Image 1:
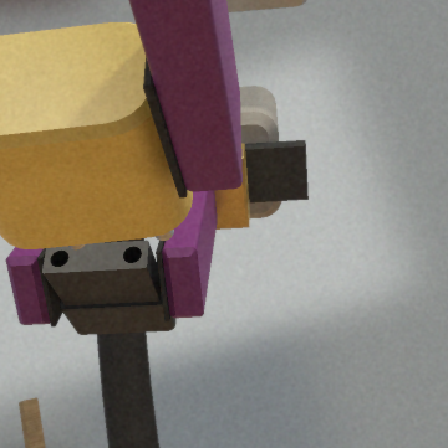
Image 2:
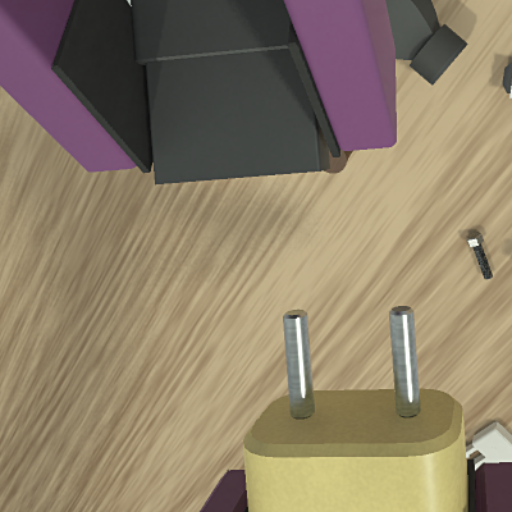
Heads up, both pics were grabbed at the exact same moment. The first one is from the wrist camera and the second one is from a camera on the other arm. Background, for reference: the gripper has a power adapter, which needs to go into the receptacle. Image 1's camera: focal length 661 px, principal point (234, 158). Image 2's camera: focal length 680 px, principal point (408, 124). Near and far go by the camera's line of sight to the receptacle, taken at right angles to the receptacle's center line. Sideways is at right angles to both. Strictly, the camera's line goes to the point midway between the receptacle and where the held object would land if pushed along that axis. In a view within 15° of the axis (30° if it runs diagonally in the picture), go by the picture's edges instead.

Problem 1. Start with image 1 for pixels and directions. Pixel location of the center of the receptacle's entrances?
(95, 256)
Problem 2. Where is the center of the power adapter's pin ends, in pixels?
(121, 237)
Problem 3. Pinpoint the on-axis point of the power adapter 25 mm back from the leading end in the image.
(88, 174)
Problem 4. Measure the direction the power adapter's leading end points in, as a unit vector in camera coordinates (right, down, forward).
[0.10, 0.57, 0.82]
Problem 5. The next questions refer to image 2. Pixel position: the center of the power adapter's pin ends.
(347, 310)
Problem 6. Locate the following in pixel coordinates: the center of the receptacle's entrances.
(244, 176)
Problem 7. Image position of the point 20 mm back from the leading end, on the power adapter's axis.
(355, 423)
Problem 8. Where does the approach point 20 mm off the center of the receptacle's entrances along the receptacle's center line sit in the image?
(254, 299)
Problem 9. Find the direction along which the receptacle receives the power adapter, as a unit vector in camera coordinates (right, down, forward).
[-0.08, -1.00, 0.02]
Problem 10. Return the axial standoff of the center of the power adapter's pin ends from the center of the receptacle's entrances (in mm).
25 mm
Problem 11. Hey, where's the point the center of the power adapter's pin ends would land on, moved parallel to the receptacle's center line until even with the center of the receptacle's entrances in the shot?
(335, 166)
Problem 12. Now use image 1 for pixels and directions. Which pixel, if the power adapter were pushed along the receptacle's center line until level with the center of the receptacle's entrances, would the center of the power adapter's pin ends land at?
(143, 289)
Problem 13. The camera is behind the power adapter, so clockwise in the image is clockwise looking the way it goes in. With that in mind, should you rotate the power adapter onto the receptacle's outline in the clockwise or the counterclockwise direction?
Rotate it in the clockwise direction.
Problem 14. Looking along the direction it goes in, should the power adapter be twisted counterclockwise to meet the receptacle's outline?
No.
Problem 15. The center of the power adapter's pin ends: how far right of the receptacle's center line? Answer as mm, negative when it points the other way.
7
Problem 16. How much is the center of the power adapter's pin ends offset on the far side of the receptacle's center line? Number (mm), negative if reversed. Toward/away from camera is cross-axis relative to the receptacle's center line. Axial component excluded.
-15
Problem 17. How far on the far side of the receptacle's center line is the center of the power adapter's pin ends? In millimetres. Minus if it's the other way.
-15
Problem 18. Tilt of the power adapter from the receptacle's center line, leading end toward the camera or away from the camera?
Away
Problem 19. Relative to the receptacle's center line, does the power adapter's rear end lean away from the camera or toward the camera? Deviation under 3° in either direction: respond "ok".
ok
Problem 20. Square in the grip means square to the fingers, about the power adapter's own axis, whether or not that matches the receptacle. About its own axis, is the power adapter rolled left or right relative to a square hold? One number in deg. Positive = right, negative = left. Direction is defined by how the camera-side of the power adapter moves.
2.6
